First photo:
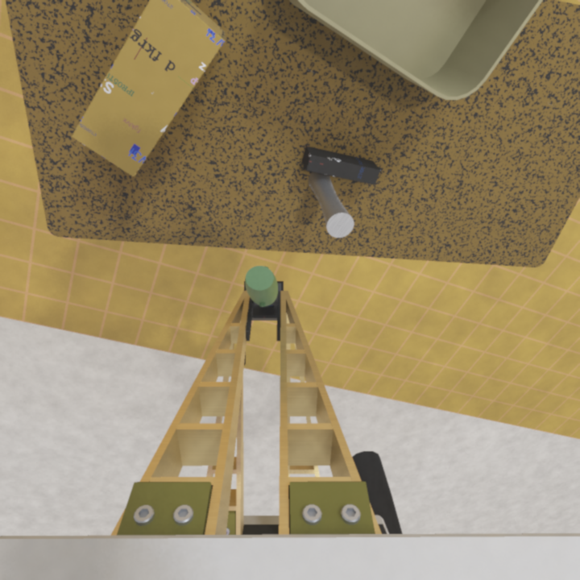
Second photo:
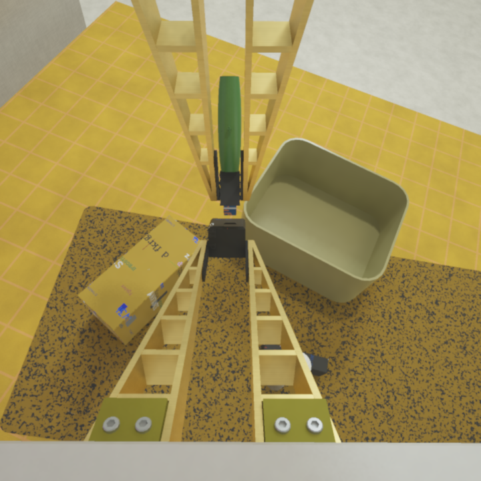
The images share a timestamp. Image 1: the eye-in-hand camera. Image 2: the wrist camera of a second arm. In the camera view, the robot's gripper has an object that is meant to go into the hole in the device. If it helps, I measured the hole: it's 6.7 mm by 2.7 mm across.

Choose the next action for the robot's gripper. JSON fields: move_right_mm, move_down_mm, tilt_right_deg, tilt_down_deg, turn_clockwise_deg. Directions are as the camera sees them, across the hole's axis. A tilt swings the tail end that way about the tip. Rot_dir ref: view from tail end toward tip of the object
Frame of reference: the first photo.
{"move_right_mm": 0.0, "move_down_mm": 0.0, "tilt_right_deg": 0, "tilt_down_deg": 0, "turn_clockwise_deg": 0}
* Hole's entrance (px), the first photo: [266, 304]
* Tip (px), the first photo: [266, 303]
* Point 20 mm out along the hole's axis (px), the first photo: [265, 298]
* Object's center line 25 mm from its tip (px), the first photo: [264, 295]
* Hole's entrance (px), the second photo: [230, 223]
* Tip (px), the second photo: [230, 214]
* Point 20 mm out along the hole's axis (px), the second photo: [229, 183]
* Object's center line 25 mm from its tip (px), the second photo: [229, 163]
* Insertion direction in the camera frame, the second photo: [0.00, 0.95, 0.32]
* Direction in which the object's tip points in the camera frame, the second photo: [0.00, 0.95, 0.32]
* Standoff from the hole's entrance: 5 mm
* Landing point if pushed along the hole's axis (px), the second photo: [230, 223]
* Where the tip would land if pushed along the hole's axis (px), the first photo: [266, 304]
